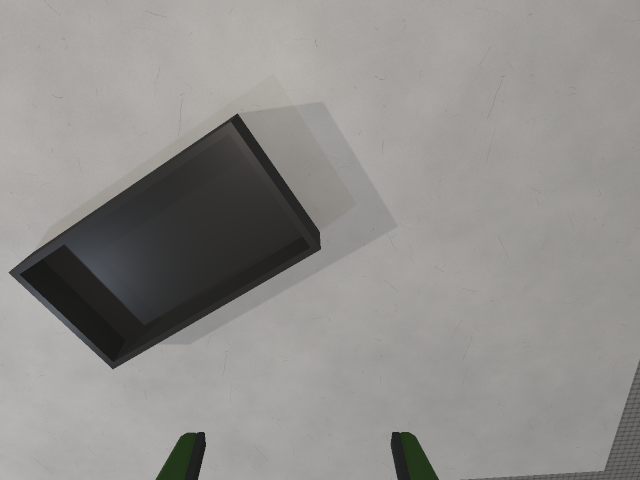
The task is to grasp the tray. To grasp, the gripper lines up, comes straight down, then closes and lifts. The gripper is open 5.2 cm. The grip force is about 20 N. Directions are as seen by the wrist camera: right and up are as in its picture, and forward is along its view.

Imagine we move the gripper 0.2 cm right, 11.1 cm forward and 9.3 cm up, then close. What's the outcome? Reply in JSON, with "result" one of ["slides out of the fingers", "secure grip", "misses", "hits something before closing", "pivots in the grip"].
{"result": "hits something before closing"}

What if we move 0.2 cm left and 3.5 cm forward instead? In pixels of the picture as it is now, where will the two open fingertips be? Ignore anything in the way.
(226, 394) and (371, 395)

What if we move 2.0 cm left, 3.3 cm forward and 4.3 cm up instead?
(173, 273) and (320, 275)

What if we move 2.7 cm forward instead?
(225, 403) and (378, 403)

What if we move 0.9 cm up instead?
(205, 406) and (390, 406)

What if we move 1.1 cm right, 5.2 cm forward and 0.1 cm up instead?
(266, 377) and (397, 377)

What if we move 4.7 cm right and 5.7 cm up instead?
(373, 234) and (556, 237)

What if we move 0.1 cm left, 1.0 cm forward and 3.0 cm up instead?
(209, 324) and (381, 325)
